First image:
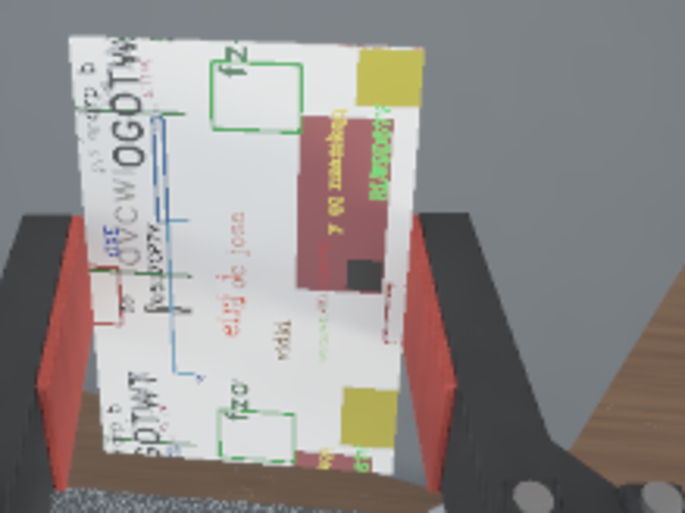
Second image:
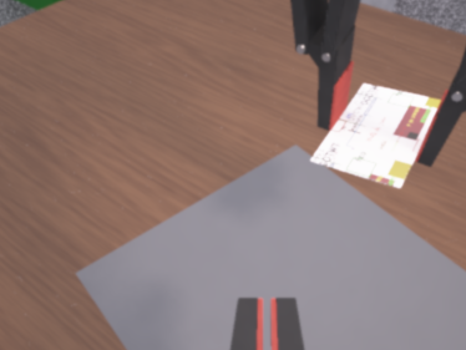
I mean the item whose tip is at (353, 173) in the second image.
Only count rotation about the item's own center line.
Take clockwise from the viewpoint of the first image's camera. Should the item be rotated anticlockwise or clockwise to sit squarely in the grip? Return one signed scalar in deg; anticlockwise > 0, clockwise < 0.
6
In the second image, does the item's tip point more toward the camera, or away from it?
toward
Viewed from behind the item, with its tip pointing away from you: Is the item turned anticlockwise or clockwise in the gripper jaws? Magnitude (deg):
6 deg clockwise
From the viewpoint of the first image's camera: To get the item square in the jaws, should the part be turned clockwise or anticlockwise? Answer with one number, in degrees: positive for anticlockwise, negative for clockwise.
6
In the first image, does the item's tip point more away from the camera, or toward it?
away
